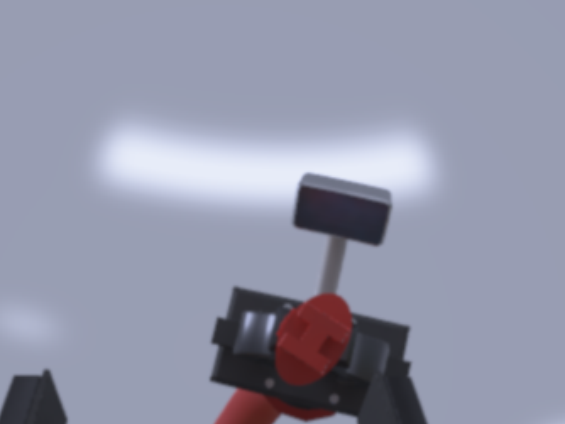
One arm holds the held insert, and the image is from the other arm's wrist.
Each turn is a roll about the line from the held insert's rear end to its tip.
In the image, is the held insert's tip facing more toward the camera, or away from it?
toward

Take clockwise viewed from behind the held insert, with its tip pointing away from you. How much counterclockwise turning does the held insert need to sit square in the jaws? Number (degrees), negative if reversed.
-20
